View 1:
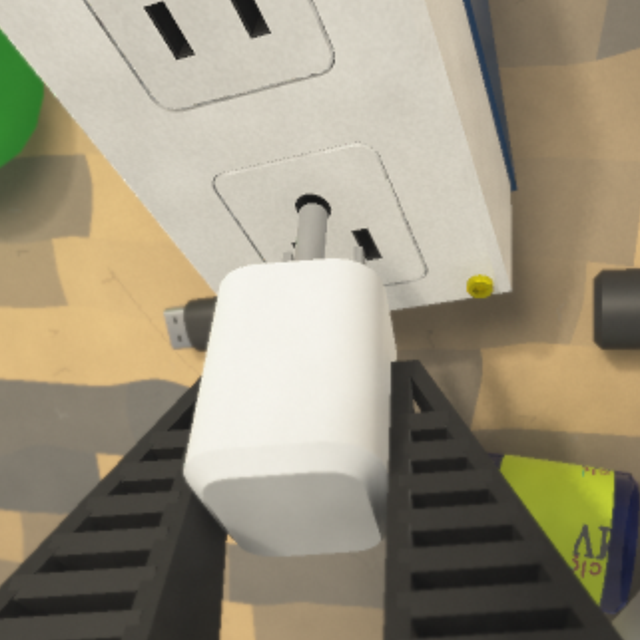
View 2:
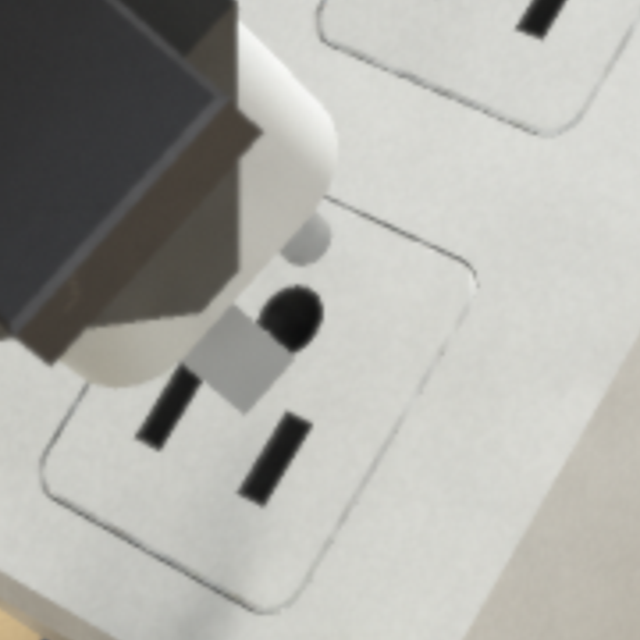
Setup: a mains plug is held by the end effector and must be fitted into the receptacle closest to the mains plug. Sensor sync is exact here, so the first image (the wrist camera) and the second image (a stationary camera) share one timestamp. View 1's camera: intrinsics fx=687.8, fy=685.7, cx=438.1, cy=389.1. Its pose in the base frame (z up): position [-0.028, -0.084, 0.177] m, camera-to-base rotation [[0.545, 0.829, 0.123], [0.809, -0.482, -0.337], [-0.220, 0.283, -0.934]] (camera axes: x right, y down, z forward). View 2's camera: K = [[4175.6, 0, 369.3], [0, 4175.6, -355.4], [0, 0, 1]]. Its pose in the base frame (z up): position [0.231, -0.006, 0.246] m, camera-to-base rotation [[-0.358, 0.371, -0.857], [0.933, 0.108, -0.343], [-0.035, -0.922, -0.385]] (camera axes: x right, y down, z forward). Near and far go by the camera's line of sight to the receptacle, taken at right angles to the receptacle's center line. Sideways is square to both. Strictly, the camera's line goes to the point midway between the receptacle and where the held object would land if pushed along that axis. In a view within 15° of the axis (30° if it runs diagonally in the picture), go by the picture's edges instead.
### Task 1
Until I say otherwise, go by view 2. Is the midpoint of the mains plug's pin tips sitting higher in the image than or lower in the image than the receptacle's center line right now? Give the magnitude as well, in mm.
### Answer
Higher, 5.9 mm
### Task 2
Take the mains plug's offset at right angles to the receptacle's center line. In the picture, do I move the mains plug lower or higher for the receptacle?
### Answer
Move it lower in the picture.
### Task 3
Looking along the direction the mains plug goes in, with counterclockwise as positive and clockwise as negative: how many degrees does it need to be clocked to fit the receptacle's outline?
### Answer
13°
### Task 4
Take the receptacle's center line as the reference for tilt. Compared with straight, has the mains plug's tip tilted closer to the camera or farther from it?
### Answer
Farther from the camera.
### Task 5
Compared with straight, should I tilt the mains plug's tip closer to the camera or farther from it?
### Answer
Closer to the camera.
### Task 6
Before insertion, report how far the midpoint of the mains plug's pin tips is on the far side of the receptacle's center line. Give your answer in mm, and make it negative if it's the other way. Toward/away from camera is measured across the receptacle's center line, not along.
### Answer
-1.7
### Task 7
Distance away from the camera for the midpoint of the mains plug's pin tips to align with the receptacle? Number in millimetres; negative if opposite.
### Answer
1.7
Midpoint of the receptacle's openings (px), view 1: (326, 231)
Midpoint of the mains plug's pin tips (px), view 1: (320, 239)
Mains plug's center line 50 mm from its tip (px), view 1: (300, 491)
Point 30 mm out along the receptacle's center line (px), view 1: (300, 356)
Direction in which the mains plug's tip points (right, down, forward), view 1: [-0.05, -0.81, 0.59]
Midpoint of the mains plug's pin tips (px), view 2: (261, 294)
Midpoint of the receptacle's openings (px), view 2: (254, 379)
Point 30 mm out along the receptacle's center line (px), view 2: (72, 232)
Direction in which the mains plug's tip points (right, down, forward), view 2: [0.39, 0.49, 0.78]
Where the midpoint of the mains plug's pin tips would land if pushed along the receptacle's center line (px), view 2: (310, 335)
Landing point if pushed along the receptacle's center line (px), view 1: (327, 206)
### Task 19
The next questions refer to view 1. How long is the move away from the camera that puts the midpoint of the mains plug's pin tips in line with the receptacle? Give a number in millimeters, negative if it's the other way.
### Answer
6.1
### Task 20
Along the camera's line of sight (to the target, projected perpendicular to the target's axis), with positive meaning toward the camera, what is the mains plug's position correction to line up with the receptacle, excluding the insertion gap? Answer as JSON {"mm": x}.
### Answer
{"mm": -6.1}
